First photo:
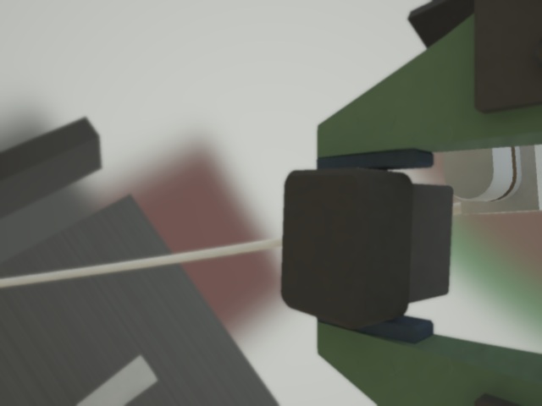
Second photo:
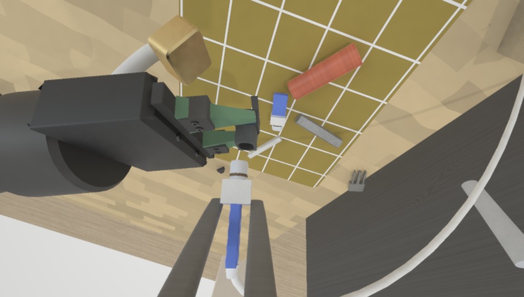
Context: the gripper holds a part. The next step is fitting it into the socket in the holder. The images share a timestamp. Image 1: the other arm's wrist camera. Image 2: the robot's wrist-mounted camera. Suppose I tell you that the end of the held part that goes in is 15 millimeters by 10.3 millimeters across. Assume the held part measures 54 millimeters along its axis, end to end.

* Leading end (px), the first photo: [467, 162]
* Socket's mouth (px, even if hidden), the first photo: [415, 237]
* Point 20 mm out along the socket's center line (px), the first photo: [471, 232]
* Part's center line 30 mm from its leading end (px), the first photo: [530, 170]
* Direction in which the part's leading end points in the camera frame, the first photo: [-0.78, 0.00, -0.62]
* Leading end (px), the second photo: [239, 162]
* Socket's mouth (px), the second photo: [246, 146]
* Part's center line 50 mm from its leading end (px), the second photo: [232, 255]
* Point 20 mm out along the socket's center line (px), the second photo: [244, 175]
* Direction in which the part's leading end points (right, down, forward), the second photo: [0.04, -0.95, 0.31]
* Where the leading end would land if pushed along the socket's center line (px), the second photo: [241, 139]
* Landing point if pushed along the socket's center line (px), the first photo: [422, 156]
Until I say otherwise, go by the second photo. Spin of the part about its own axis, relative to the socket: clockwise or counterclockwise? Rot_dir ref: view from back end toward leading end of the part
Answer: Clockwise
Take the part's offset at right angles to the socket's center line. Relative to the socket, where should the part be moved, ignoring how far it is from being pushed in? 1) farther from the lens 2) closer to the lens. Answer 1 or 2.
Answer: 1
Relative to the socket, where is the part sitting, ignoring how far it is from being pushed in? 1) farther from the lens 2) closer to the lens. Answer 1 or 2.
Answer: 2
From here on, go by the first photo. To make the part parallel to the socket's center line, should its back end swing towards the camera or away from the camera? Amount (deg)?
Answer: 0°
